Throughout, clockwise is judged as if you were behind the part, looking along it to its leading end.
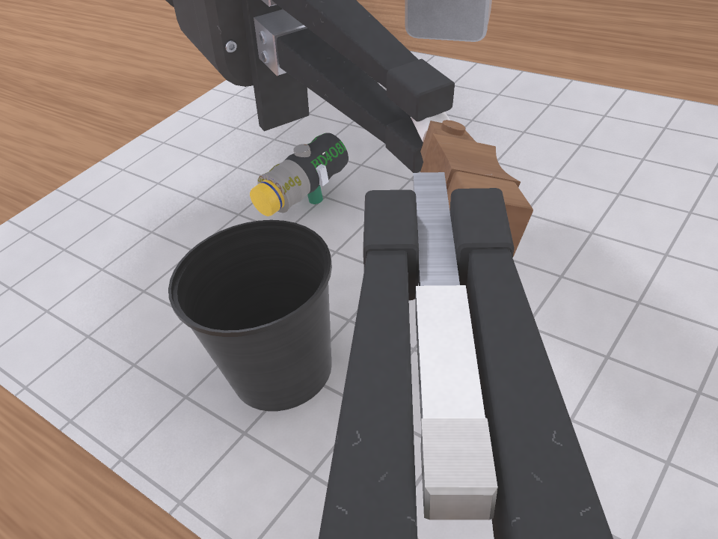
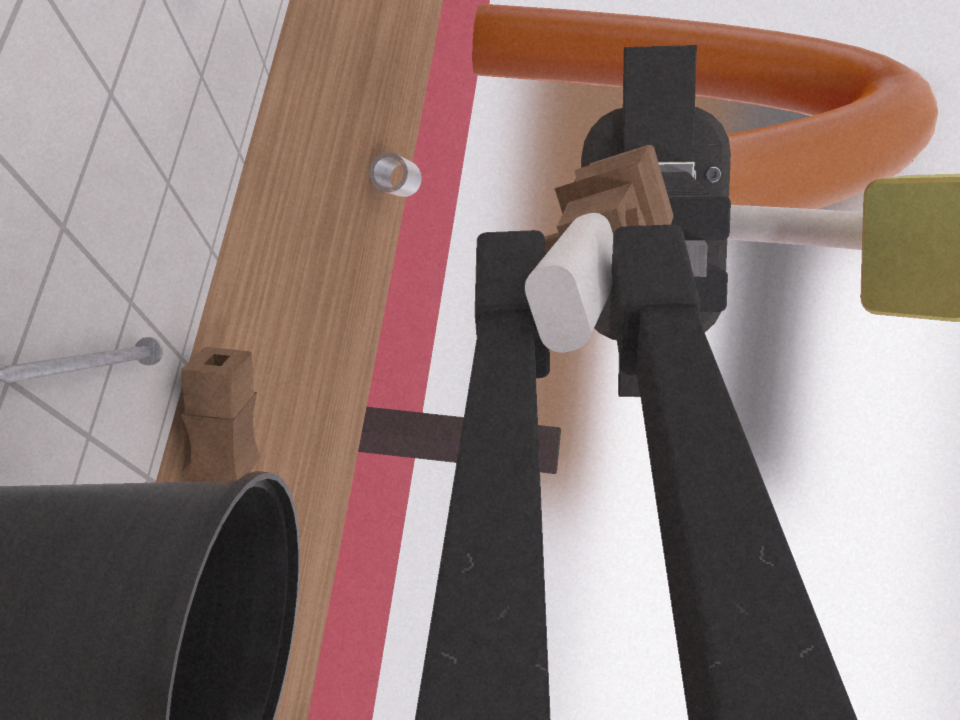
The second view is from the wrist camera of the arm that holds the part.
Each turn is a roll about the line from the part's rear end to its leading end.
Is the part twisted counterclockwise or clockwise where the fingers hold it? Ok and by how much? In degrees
counterclockwise, 16.6 degrees
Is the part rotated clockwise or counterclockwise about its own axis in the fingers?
counterclockwise
